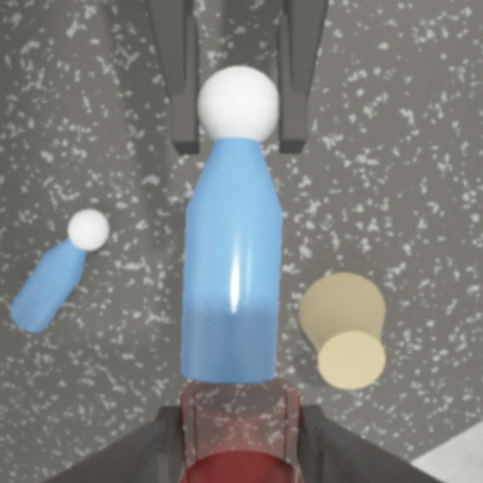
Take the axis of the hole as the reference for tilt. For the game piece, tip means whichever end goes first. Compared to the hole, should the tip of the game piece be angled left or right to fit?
Right.

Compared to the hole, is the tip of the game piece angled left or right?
Left.

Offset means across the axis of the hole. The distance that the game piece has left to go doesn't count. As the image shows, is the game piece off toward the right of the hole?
No

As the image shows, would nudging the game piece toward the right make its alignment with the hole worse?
No

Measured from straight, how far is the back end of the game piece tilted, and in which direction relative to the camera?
10.8°, away from the camera
